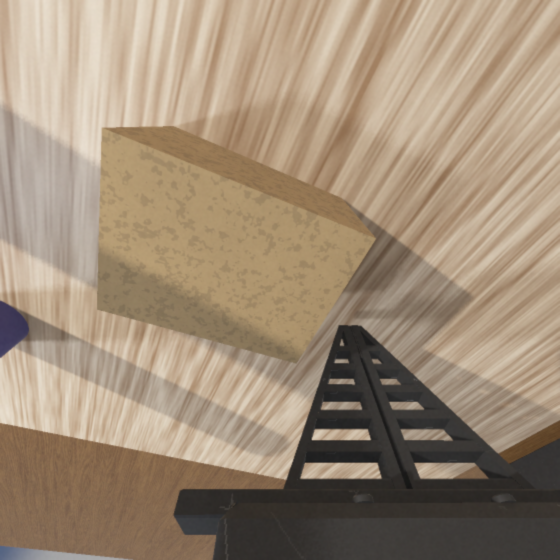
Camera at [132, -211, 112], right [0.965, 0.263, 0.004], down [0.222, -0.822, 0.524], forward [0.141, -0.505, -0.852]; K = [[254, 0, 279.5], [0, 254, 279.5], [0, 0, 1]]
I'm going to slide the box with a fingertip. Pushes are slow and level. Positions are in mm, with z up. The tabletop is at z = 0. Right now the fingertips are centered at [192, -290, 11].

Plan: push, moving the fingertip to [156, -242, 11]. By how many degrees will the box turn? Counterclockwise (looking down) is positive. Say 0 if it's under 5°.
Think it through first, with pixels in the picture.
The push goes from [349, 329] to [313, 226].
In the picture, it goes mostly up.
The center of mass is at [235, 246]. Projected to the push's height, it's at [239, 234].
The push's line passes right of the center of mass.
Pushing up, right of the center of mass, turns it counterclockwise.
Answer: 17

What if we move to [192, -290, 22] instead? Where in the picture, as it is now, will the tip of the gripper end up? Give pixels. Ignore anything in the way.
[354, 343]
